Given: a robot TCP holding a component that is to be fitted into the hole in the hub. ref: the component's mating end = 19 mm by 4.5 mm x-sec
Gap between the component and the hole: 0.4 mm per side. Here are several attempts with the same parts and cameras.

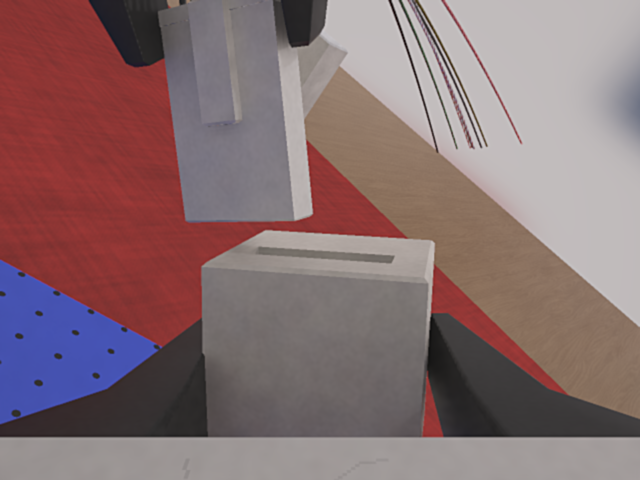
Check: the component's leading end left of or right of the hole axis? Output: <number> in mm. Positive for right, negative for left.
-10.3
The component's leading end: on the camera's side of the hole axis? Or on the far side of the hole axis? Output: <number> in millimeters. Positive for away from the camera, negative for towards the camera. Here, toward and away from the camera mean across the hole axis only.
+3.5
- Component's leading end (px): (247, 219)
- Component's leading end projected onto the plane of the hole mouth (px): (247, 248)
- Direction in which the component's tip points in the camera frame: [0.09, 0.98, 0.16]

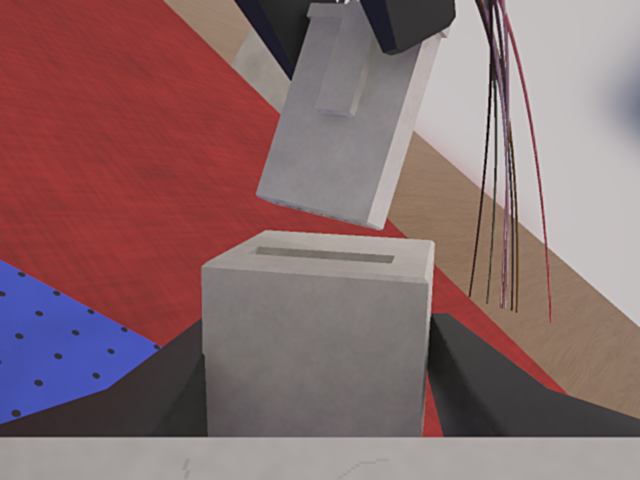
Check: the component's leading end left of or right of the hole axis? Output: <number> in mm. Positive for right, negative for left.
-0.9
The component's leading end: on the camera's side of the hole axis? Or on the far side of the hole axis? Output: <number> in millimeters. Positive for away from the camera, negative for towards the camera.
+1.5
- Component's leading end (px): (316, 212)
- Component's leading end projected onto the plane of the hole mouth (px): (315, 252)
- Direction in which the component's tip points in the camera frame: [-0.30, 0.95, -0.04]

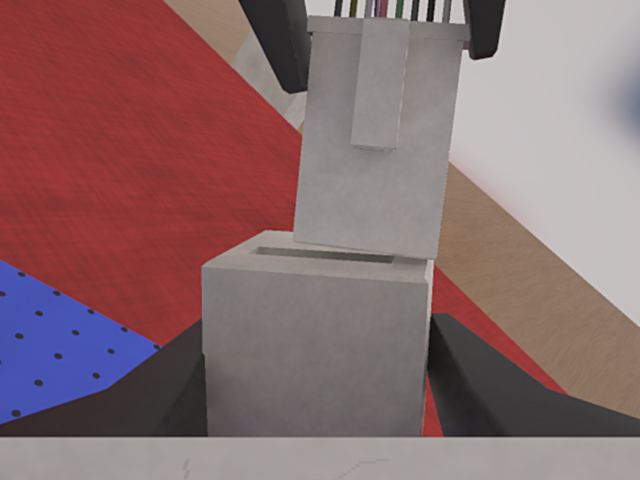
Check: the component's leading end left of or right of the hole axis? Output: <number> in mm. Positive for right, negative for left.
+5.8
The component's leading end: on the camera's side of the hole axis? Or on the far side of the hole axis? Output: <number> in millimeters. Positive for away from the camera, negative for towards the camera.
-1.6
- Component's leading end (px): (364, 249)
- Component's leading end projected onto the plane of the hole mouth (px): (364, 258)
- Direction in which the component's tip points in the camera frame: [-0.10, 0.99, 0.11]

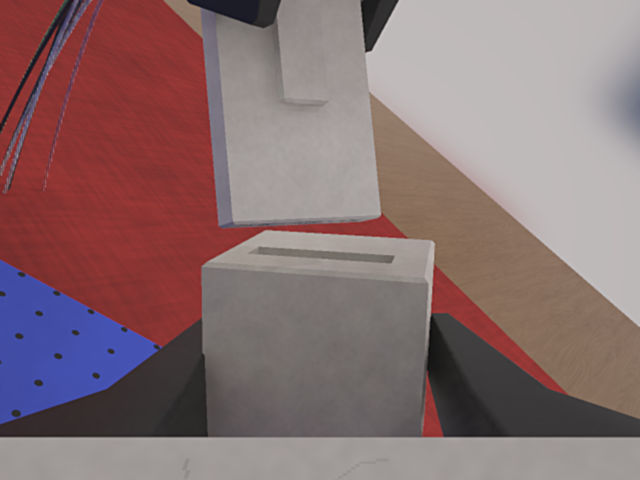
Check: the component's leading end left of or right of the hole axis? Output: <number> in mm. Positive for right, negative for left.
-2.4
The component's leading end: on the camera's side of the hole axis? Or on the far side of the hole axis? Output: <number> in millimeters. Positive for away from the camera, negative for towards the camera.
-11.4
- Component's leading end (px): (303, 222)
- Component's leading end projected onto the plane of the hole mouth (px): (302, 274)
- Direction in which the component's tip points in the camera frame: [0.09, 0.99, -0.05]

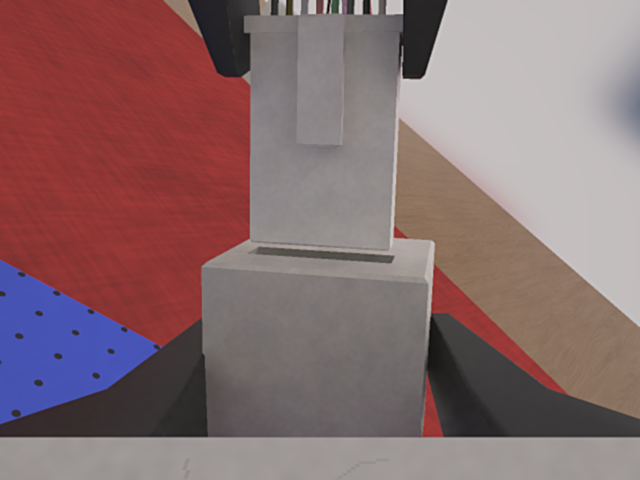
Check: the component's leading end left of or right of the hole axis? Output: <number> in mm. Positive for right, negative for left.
0.0
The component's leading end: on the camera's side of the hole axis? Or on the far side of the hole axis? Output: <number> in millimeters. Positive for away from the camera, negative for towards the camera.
0.0
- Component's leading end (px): (321, 244)
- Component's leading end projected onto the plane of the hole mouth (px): (321, 254)
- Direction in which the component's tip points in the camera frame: [-0.03, 0.98, 0.19]

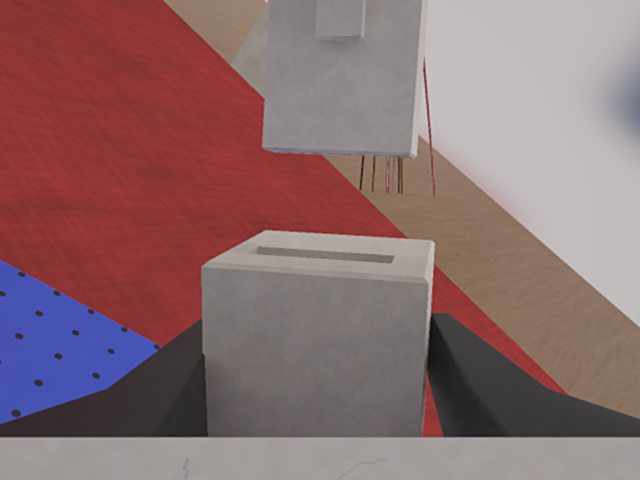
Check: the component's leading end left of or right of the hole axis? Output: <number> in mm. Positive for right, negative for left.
+1.9
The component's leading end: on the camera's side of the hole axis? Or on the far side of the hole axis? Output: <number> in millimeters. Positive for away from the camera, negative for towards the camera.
-4.2
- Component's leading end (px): (338, 153)
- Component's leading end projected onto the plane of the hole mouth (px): (335, 261)
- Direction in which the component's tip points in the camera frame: [-0.06, 1.00, 0.07]

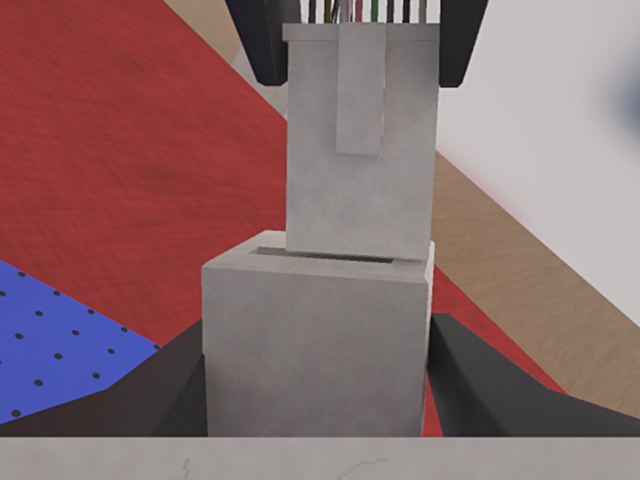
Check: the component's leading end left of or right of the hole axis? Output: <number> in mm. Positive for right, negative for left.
+5.0
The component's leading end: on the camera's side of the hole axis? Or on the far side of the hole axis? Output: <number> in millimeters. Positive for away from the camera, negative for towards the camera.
-0.8
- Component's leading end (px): (358, 253)
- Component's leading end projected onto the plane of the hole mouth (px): (357, 256)
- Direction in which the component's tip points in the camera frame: [-0.03, 0.98, 0.19]

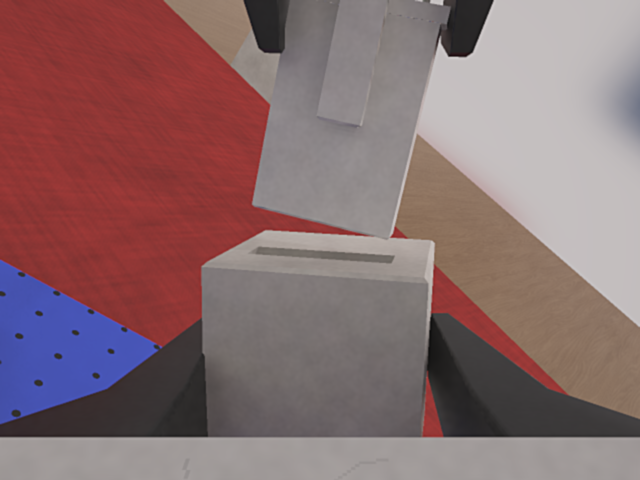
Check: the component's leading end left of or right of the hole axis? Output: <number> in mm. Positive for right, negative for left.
0.0
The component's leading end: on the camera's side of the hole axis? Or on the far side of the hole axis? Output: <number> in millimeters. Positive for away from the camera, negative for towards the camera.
+0.1
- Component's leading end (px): (322, 220)
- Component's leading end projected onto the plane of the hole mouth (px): (321, 254)
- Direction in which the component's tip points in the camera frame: [-0.21, 0.95, 0.21]
